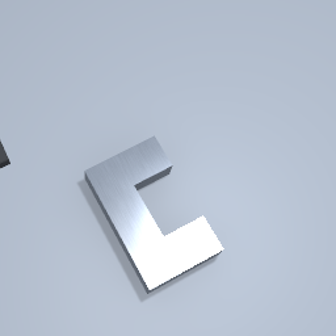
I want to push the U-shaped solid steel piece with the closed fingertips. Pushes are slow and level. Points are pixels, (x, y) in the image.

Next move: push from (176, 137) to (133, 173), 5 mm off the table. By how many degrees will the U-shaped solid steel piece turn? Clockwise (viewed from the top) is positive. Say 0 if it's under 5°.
-27
